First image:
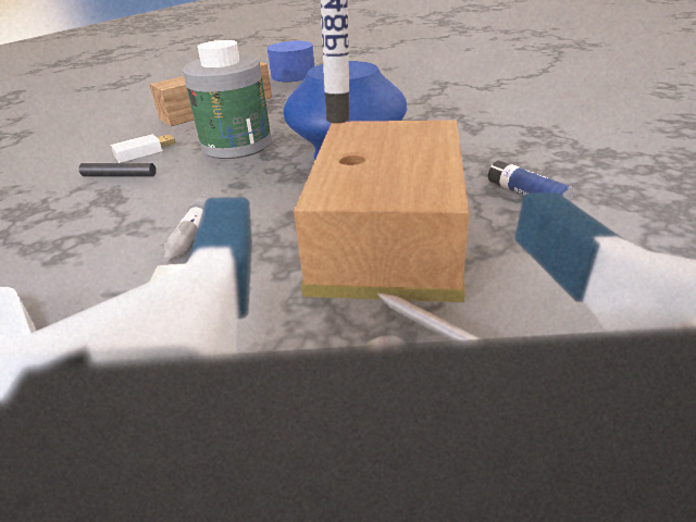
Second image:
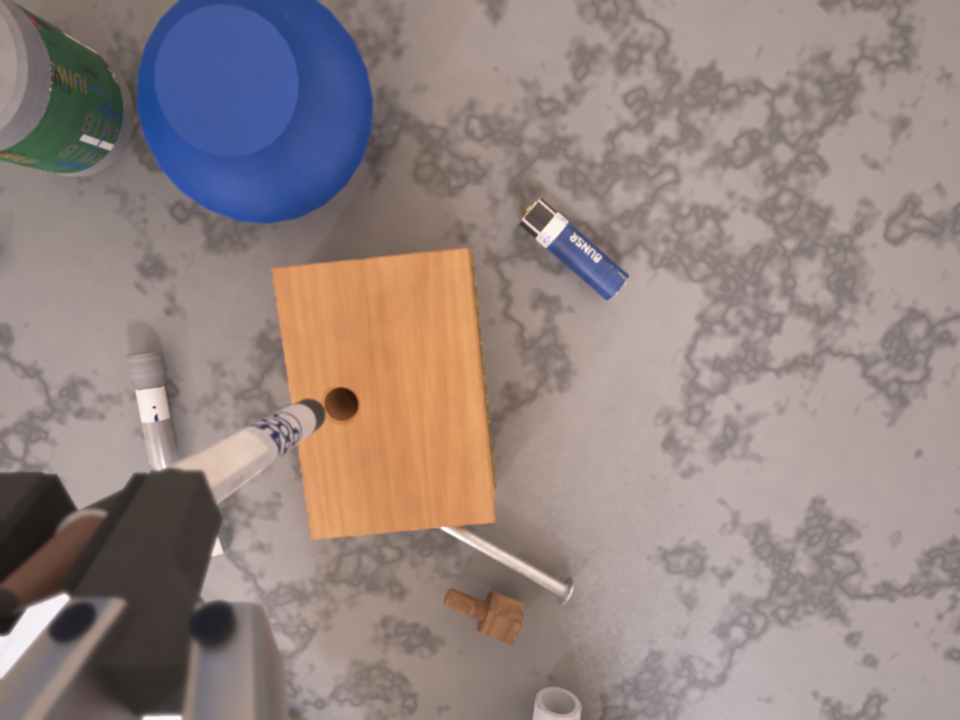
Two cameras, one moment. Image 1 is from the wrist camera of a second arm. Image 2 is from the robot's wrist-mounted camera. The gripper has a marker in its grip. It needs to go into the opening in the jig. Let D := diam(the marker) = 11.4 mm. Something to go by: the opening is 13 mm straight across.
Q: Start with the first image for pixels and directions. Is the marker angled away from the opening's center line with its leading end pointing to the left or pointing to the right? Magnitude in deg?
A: Left, 2°

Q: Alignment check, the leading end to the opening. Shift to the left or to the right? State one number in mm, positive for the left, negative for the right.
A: -5.7

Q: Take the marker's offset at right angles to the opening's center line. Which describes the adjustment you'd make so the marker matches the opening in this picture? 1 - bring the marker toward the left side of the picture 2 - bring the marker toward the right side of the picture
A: 2

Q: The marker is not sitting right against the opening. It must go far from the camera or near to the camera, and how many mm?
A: Near to the camera, by 2.2 mm.

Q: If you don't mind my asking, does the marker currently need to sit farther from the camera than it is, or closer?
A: closer

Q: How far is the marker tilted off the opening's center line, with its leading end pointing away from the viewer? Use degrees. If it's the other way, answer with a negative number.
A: -3

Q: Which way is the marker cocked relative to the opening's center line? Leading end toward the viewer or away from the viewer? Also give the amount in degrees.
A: Toward, 3°

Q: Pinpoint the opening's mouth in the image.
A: (352, 158)

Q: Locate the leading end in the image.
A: (337, 120)

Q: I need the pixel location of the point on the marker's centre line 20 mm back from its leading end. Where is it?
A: (336, 76)

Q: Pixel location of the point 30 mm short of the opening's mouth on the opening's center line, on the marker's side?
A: (348, 97)

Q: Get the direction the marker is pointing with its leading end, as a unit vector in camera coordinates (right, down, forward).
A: [0.02, 0.85, 0.53]

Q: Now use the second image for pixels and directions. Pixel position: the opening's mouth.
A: (340, 404)

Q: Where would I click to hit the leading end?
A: (309, 414)

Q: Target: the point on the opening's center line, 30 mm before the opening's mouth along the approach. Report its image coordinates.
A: (318, 424)

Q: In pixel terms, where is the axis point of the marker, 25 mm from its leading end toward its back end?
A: (287, 428)

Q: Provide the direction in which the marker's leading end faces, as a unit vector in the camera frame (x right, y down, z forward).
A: [-0.02, -0.07, 1.00]

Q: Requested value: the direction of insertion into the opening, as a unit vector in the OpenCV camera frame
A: [0.01, -0.14, 0.99]

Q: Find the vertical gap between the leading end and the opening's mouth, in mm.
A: 18.8 mm

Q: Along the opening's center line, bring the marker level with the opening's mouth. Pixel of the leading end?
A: (324, 403)

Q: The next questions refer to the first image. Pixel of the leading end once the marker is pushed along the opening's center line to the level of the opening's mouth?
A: (340, 157)

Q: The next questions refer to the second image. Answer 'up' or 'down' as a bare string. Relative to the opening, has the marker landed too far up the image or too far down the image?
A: up
